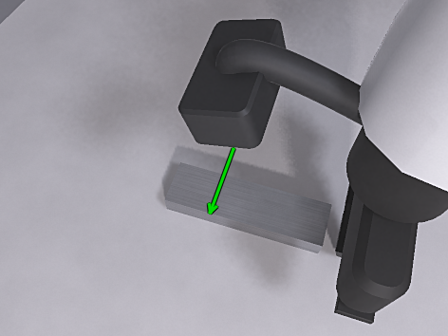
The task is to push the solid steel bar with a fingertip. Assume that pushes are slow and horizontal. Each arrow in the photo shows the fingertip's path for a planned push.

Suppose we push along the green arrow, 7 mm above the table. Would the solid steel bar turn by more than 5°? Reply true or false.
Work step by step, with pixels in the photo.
The push goes from [233, 148] to [210, 212].
In the photo, it goes mostly down.
The center of mass is at [247, 206].
The push's line passes left of the center of mass.
Pushing down, left of the center of mass, turns it counterclockwise.
Answer: true
